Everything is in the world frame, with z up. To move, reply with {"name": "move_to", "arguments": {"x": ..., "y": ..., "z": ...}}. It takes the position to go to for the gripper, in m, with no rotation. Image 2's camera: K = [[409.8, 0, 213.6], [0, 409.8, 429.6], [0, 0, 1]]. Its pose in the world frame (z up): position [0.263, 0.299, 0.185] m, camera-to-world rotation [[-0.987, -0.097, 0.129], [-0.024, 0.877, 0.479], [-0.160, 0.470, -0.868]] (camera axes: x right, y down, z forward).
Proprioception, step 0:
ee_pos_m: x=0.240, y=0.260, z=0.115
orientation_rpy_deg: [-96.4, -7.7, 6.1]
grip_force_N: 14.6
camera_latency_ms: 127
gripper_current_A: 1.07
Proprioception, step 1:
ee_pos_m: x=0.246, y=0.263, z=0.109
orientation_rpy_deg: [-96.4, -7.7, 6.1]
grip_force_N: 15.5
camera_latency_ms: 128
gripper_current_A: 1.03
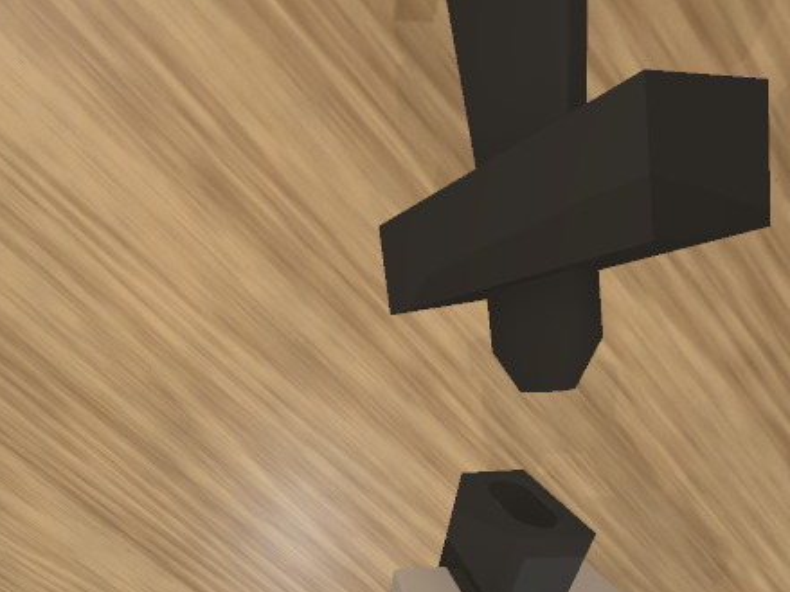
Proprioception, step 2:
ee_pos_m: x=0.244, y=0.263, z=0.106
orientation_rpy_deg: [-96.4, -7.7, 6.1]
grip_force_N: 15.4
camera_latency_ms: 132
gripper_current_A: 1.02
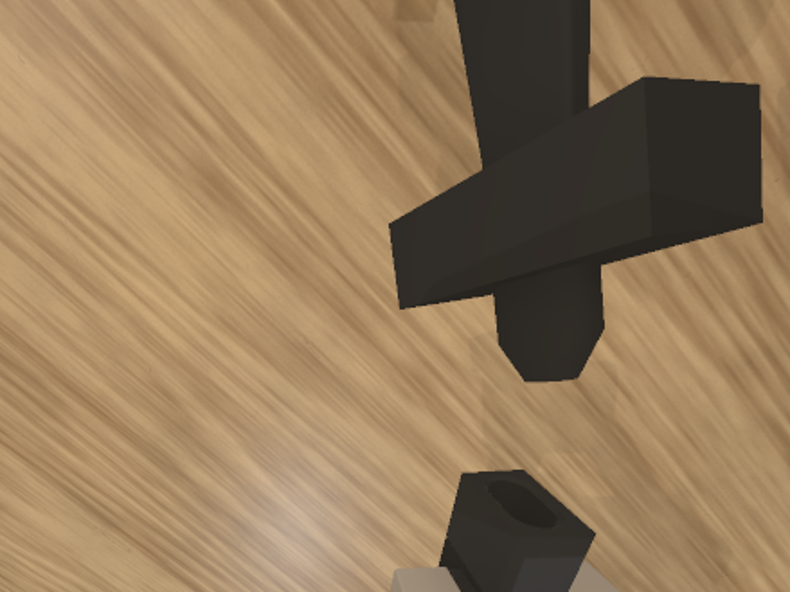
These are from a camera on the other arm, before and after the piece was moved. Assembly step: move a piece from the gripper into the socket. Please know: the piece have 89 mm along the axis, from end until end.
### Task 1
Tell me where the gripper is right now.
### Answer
x=0.244, y=0.263, z=0.106
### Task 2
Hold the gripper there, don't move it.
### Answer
{"name": "move_to", "arguments": {"x": 0.244, "y": 0.263, "z": 0.106}}
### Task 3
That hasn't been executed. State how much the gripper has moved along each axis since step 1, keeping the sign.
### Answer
x=-0.002, y=0.000, z=-0.003
